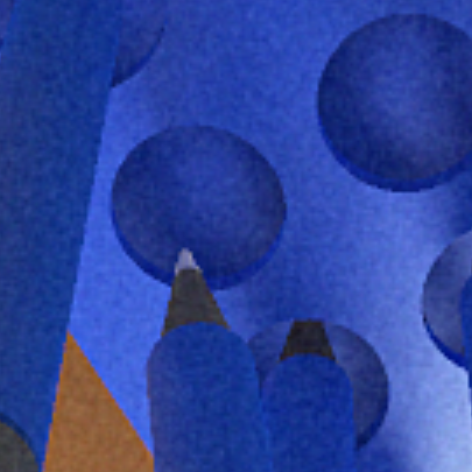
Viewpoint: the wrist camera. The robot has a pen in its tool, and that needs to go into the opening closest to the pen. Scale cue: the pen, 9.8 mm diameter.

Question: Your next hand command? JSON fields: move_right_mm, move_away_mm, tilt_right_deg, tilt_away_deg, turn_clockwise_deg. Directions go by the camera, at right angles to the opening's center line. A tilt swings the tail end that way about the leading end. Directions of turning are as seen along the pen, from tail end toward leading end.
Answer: {"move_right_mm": 0.9, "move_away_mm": -0.1, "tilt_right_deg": -6, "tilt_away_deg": 1, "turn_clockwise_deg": 0}

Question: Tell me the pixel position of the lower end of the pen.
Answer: (185, 254)

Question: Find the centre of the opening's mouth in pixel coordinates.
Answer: (198, 211)

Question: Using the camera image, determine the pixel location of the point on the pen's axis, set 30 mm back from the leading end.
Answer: (206, 414)

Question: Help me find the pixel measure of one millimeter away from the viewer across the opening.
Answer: 9.4

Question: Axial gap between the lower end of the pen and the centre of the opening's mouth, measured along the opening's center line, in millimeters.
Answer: 9.6 mm

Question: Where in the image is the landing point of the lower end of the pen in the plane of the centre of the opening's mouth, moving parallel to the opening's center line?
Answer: (189, 210)

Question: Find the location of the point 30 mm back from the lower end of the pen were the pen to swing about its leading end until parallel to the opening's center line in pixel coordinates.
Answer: (170, 414)
